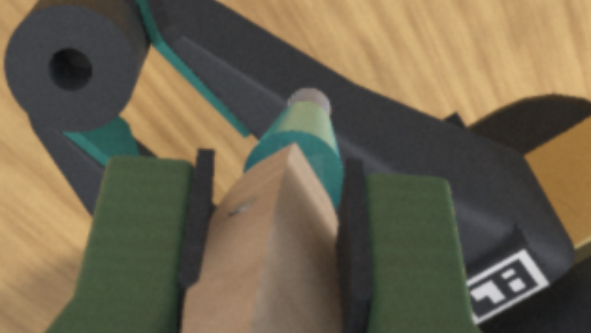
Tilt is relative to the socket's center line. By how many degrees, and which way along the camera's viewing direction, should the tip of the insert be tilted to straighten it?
5° toward the camera
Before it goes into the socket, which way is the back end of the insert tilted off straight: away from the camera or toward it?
The back end is tilted 5° toward the camera.
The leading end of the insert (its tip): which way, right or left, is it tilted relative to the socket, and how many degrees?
Right, 5°
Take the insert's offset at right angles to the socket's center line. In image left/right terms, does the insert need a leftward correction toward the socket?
Yes
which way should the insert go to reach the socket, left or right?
left
